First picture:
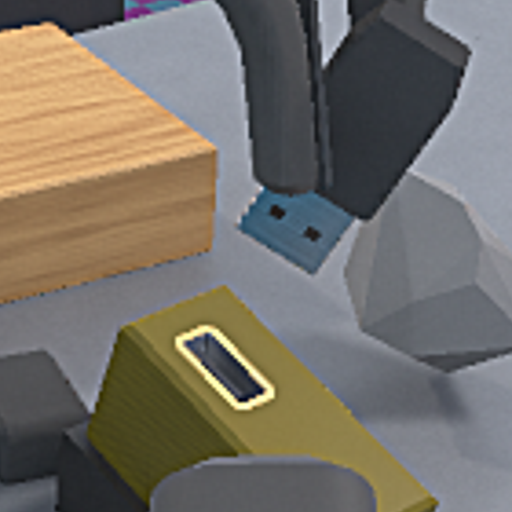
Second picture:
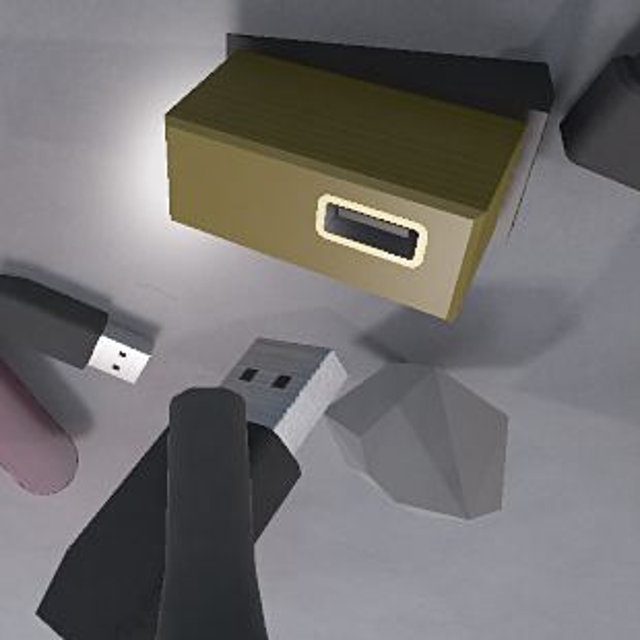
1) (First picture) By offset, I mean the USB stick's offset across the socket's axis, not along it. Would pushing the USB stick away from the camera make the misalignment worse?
Yes
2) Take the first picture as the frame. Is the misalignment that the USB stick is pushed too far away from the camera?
Yes
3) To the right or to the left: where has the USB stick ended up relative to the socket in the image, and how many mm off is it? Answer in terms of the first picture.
To the right, 1.0 mm
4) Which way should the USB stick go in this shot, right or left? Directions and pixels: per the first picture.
It should go left.
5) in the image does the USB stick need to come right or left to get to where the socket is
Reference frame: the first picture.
left
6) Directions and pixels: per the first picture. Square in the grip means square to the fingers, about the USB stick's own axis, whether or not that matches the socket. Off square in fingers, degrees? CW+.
-31°
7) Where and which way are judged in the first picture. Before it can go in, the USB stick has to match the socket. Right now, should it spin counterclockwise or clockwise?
clockwise
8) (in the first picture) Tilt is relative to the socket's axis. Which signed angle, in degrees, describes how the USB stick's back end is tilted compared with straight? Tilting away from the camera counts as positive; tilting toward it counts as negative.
+4°
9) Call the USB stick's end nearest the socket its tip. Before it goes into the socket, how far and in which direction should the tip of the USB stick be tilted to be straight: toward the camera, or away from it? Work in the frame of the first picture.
4° away from the camera
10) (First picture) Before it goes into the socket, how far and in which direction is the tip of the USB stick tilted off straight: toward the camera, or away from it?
4° toward the camera
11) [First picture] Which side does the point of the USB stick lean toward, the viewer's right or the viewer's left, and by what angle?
The viewer's left, 12°
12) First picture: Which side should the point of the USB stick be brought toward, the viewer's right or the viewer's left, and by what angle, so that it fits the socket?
The viewer's right, 12°
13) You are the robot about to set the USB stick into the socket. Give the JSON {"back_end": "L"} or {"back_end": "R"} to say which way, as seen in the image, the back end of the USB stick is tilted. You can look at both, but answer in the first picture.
{"back_end": "R"}
